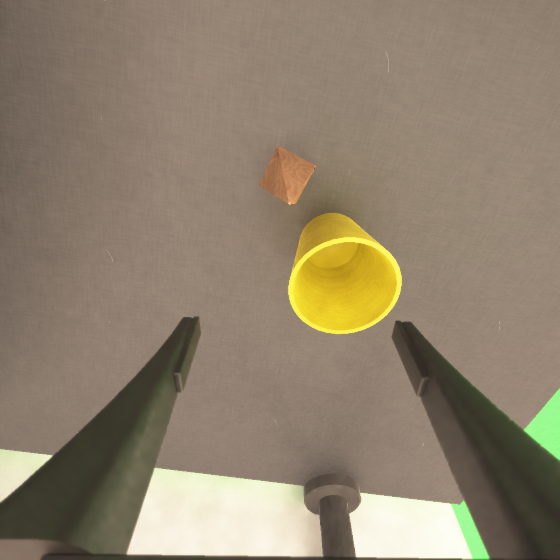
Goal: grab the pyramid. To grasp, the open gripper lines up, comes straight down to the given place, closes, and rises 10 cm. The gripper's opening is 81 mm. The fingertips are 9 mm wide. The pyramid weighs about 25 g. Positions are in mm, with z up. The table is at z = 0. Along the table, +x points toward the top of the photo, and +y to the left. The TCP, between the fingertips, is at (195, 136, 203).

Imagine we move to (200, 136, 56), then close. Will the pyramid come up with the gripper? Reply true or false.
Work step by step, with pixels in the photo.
Open fingertips: (236, 204) and (340, 207)
Their height above the table: 56 mm
Way in: clear.
The fingers overlap it by 8 mm from their tips.
They meet a corner or a slope.
That's too steep for friction to hold.
Answer: false
